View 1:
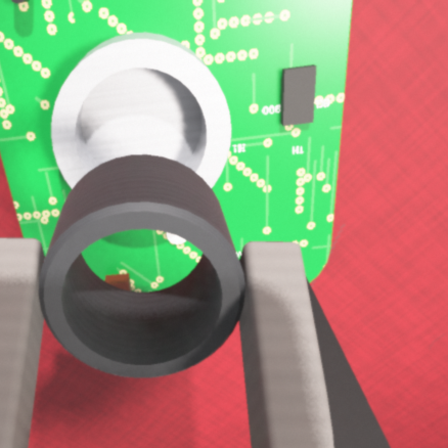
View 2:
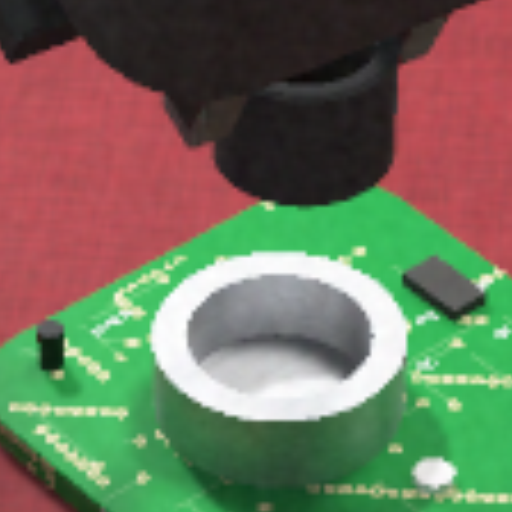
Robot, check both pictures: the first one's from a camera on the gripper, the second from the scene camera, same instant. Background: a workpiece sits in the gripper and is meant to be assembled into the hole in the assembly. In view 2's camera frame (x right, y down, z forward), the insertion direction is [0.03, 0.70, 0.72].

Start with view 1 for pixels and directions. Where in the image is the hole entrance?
[141, 139]

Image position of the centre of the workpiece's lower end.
[142, 237]

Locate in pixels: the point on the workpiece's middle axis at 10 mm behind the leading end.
[142, 272]

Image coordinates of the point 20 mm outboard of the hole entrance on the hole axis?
[140, 174]

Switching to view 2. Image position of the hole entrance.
[279, 335]

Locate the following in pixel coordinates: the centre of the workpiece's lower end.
[303, 149]

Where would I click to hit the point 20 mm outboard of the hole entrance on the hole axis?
[281, 219]

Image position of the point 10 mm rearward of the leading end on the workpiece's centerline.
[304, 85]

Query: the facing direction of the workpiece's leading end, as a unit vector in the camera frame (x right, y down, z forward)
[0.03, 0.70, 0.71]

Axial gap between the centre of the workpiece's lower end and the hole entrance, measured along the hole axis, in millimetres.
34.1 mm

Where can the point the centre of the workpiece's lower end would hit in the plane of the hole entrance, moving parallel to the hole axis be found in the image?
[299, 351]

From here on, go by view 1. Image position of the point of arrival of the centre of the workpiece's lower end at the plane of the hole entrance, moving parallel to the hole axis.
[143, 161]

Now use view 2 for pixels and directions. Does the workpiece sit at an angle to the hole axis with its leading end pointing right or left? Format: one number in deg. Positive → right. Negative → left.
0

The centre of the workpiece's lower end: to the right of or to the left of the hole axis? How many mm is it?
2.7 mm right

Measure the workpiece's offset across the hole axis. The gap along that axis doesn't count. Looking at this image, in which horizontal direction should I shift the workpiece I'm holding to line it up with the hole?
To the left.

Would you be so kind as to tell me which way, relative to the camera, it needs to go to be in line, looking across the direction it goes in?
Away from the camera

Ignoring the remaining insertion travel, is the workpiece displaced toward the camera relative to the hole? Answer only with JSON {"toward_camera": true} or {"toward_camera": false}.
{"toward_camera": true}
